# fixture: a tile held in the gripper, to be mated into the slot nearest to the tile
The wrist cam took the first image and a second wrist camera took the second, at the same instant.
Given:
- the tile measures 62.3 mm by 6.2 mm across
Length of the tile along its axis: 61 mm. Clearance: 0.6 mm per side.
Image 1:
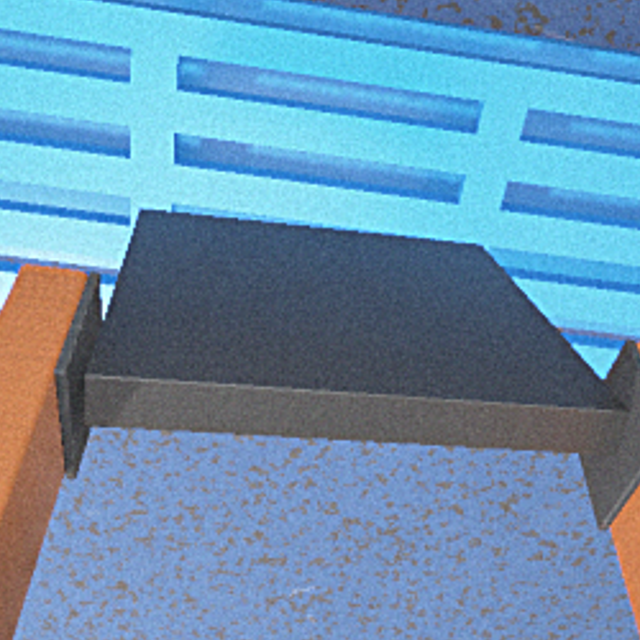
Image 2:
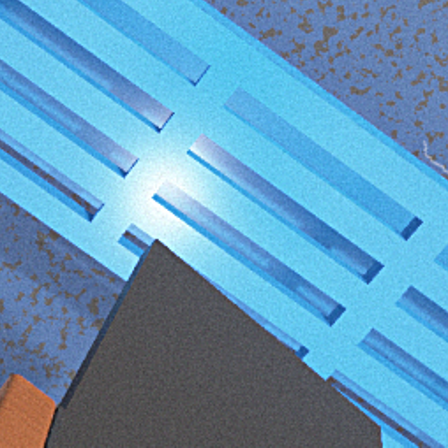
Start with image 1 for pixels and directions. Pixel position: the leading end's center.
[315, 242]

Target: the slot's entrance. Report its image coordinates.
[320, 169]

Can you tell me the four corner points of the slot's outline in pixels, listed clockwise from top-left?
[174, 132], [466, 174], [459, 204], [173, 164]

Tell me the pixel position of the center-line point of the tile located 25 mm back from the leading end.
[332, 295]

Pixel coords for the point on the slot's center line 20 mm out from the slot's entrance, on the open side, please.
[317, 210]

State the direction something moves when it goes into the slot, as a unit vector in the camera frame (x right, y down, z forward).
[0.00, -0.53, 0.85]

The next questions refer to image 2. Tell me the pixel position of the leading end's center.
[258, 337]

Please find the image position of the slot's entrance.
[249, 253]

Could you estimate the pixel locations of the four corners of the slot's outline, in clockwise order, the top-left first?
[166, 178], [347, 308], [330, 327], [150, 198]

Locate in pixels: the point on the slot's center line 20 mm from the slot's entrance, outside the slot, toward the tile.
[254, 297]

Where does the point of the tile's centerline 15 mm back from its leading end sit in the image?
[248, 394]

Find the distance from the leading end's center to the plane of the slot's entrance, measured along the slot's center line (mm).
33.8 mm

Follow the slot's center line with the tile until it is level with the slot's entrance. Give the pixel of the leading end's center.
[248, 254]

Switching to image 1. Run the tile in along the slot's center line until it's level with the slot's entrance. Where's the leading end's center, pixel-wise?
[320, 168]

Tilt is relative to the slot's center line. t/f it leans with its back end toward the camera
true

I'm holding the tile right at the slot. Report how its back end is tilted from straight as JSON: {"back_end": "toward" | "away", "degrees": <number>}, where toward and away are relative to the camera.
{"back_end": "toward", "degrees": 10}

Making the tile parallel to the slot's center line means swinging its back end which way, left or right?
Left

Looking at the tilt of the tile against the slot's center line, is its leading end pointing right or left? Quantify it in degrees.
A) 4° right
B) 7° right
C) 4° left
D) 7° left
D

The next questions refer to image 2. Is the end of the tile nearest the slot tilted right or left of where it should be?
right

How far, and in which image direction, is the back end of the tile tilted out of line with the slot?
12° to the left
